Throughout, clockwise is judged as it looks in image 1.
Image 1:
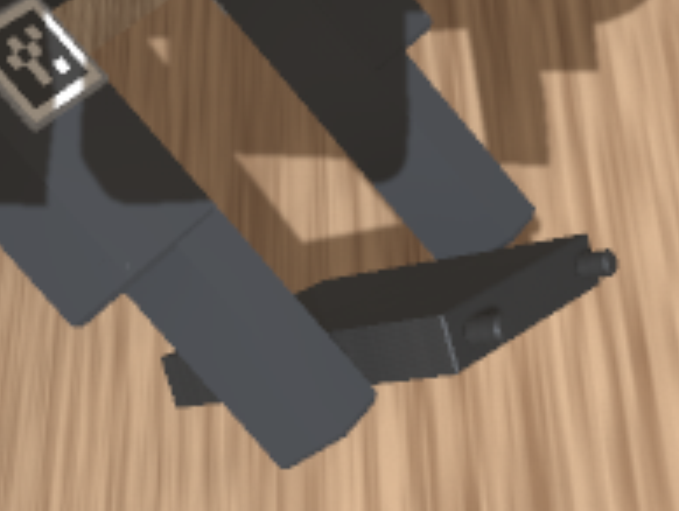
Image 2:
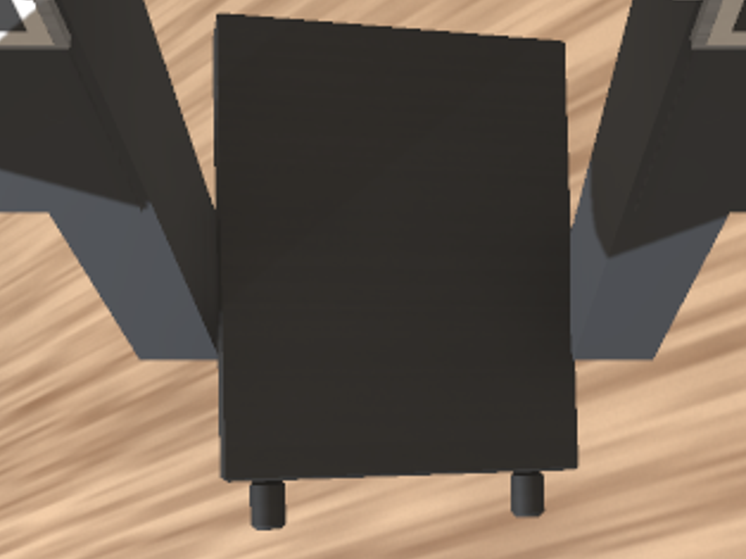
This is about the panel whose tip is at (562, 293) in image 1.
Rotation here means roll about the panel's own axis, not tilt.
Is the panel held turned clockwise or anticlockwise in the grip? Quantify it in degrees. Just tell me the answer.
15° clockwise

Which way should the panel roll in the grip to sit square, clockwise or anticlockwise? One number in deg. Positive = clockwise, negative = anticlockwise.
-15
